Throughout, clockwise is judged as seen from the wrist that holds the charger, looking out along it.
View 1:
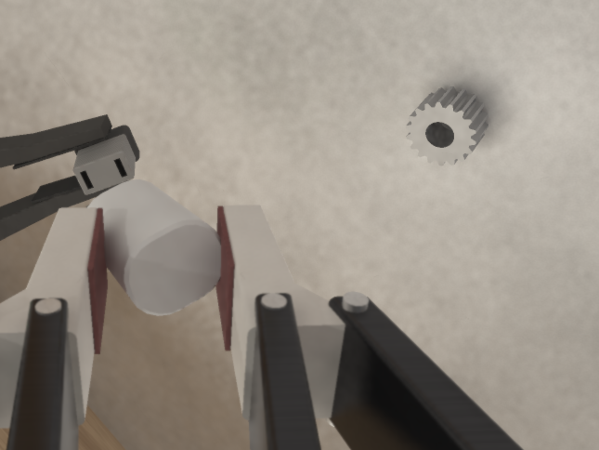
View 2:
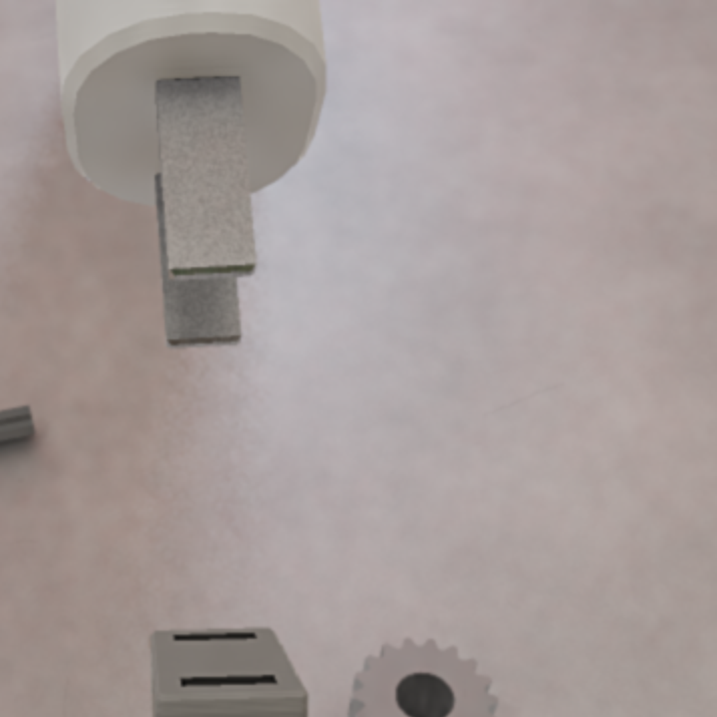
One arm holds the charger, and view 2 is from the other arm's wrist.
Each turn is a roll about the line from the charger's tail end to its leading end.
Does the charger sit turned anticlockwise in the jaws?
yes
